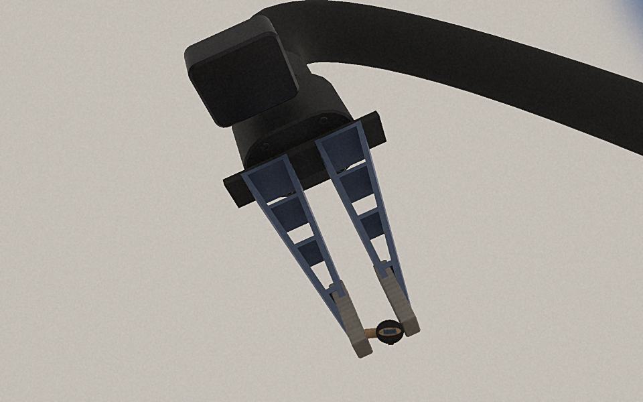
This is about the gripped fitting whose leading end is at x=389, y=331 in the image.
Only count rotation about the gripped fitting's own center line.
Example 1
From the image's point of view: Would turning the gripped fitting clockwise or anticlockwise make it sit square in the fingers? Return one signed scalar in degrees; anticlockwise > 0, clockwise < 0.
19

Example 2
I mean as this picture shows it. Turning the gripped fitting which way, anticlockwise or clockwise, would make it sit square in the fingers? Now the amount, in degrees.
19° anticlockwise

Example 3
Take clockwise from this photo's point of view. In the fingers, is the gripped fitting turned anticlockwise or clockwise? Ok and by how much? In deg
19° clockwise
